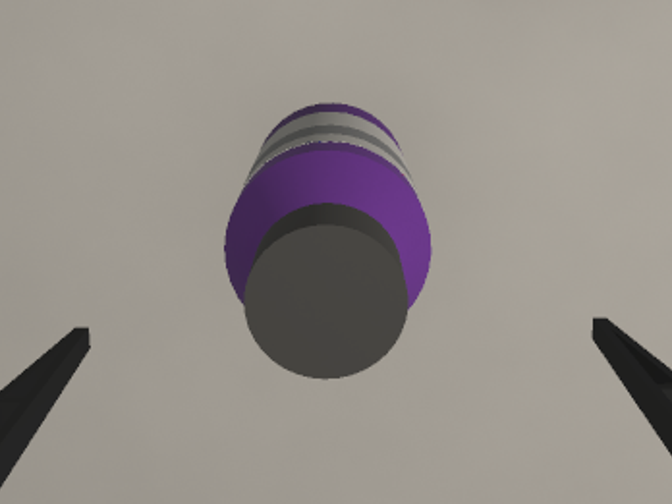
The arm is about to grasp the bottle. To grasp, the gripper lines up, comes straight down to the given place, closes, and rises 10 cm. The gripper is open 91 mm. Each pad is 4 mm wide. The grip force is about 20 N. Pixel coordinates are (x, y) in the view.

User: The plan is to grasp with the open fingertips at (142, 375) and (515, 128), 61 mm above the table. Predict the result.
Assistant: It's held firmly, and lifts cleanly.
